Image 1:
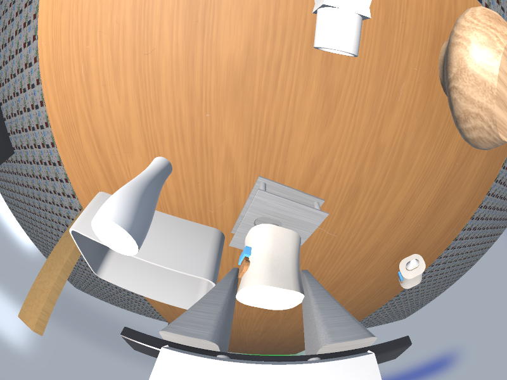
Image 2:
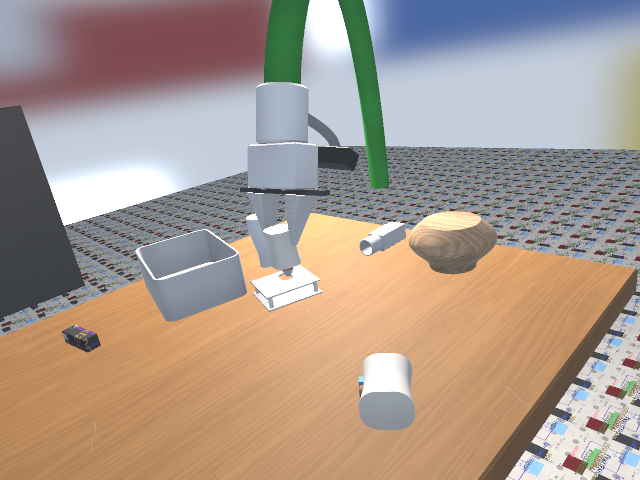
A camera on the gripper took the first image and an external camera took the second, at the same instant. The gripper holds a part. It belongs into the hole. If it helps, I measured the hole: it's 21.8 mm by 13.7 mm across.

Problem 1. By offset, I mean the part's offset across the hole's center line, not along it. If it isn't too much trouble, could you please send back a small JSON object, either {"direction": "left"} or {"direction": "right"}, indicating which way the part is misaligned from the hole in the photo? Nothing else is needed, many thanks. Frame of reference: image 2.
{"direction": "right"}
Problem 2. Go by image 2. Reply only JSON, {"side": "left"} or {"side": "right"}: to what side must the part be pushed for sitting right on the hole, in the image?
{"side": "left"}
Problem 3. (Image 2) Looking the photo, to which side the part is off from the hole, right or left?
Right
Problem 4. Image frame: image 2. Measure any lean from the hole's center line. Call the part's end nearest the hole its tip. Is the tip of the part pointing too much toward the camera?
Yes
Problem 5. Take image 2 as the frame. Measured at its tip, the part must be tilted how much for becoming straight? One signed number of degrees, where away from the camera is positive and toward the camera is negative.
+3°
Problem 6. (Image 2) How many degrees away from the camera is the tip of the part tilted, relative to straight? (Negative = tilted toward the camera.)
-3°
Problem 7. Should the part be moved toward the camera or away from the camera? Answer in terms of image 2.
away from the camera
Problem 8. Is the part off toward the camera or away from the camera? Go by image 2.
toward the camera
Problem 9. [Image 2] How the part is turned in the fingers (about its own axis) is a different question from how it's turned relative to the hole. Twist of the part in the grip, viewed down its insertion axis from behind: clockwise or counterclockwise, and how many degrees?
Clockwise 20°
